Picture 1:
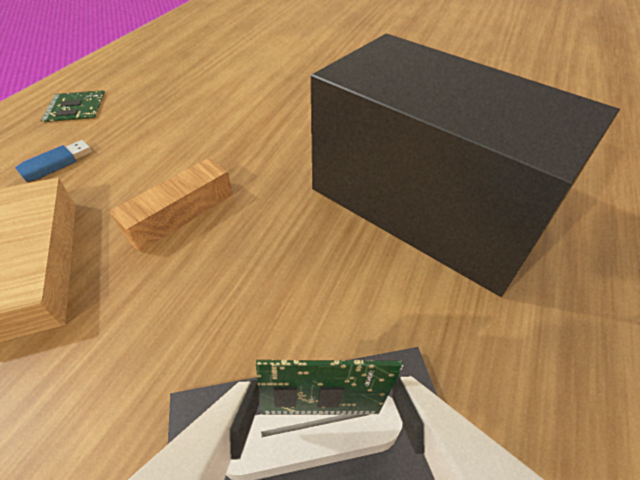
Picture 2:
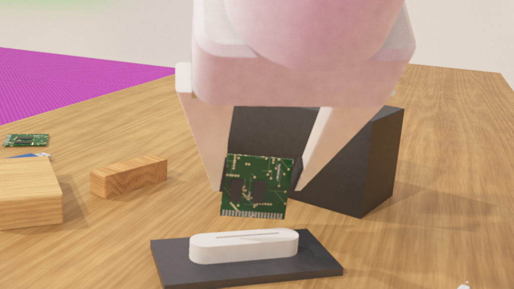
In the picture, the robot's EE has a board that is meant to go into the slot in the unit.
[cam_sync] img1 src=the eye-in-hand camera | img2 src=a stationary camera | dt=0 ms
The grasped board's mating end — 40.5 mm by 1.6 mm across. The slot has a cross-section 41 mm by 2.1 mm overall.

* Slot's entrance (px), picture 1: (316, 422)
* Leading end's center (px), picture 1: (320, 412)
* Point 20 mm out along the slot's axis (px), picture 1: (316, 403)
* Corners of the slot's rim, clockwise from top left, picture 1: (261, 431), (369, 409), (371, 414), (261, 437)
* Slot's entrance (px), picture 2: (248, 235)
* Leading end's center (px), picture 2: (252, 217)
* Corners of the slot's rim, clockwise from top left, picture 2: (216, 236), (278, 232), (280, 233), (216, 238)
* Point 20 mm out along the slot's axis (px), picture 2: (250, 205)
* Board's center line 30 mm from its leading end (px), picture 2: (258, 171)
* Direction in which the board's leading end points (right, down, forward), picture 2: [-0.13, 0.96, 0.25]
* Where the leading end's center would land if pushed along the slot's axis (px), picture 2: (250, 235)
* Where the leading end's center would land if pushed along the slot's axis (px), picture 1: (320, 423)
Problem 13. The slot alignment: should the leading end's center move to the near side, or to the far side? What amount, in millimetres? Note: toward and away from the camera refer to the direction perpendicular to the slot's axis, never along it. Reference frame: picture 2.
0 mm
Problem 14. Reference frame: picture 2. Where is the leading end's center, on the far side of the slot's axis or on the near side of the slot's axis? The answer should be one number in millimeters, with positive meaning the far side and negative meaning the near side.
0
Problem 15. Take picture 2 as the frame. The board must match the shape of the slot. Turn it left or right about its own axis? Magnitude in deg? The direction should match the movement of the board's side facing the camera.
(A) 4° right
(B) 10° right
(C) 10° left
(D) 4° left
B
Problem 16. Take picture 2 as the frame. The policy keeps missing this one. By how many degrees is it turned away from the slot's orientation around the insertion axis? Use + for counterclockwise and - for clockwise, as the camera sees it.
-10°
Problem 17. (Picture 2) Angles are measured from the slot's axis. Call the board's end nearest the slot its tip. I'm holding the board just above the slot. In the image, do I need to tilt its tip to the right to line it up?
Yes
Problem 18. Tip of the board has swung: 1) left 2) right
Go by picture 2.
1
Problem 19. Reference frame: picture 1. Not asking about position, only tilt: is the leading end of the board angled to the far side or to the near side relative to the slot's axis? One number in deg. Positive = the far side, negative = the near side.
-1
